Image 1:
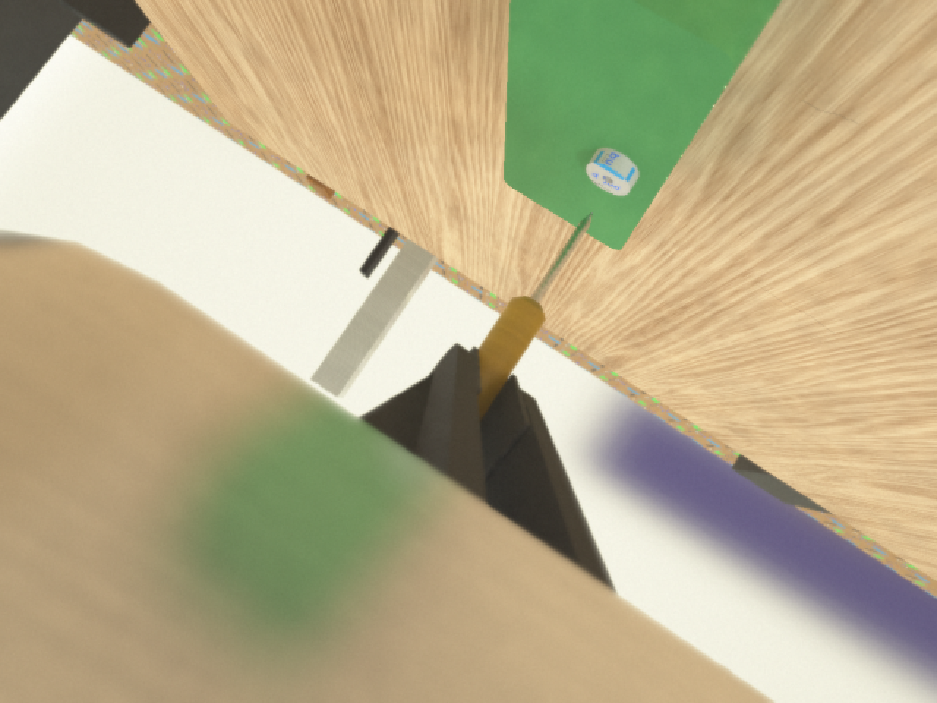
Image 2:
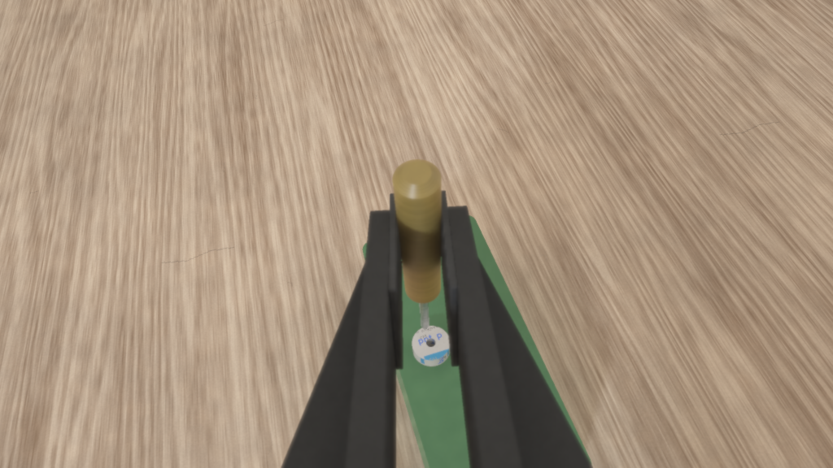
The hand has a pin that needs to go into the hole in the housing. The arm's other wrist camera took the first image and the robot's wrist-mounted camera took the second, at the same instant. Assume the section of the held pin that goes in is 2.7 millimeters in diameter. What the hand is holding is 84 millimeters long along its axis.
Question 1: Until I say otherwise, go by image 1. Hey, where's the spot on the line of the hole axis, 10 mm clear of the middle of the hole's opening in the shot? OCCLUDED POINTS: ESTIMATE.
(586, 210)
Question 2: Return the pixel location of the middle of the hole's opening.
(607, 179)
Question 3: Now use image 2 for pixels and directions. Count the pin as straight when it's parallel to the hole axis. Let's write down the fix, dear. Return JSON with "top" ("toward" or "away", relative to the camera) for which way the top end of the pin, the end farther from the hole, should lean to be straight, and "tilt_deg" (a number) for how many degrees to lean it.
{"top": "away", "tilt_deg": 6}
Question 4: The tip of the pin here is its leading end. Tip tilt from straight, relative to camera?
6° away from the camera.
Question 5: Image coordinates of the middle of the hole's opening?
(430, 342)
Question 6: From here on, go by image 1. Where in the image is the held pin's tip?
(592, 212)
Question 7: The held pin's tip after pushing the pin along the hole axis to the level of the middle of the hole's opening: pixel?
(611, 183)
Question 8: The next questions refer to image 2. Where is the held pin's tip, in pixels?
(425, 329)
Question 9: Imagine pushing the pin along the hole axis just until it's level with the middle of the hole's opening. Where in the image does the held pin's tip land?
(426, 342)
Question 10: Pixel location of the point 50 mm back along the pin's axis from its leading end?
(421, 254)
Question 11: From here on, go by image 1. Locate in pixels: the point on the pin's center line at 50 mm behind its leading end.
(487, 371)
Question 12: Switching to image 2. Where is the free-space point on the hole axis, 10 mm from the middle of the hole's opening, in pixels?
(429, 328)
